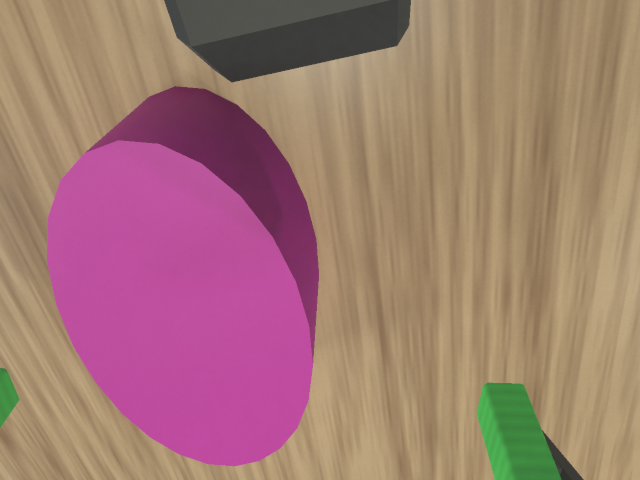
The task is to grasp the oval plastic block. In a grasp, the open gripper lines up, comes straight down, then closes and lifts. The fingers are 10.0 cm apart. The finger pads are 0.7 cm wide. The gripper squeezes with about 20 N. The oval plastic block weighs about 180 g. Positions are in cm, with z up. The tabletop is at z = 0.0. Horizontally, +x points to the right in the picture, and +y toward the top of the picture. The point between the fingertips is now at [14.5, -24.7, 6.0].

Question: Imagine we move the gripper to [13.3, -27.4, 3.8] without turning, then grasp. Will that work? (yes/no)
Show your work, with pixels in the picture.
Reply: Open fingertips: [41, 392] and [398, 403]
Their height above the table: 3.8 cm
Way in: clear.
The fingers overlap it by 0.3 cm from their tips.
Width at the pads: 5.4 cm
Once gripped, the pads press on it about 20° from head-on.
Weight: about 180 g
Center of mass: [206, 287], 2.5 cm horizontally from the middle of where it's gripped
The pads can hold that.
Answer: yes

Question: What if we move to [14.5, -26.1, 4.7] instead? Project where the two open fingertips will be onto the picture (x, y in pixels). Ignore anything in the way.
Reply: [58, 383] and [458, 396]

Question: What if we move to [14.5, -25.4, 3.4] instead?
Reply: [75, 328] and [452, 338]

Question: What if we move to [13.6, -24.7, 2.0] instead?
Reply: [56, 278] and [411, 286]
